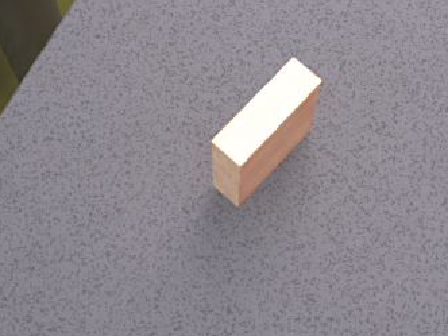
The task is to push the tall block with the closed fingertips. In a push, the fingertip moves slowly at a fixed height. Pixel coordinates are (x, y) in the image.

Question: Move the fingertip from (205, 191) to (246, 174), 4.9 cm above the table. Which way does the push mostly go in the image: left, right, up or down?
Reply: right

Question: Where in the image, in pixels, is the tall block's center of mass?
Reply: (264, 135)

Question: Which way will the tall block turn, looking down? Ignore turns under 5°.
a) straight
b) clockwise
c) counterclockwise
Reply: c
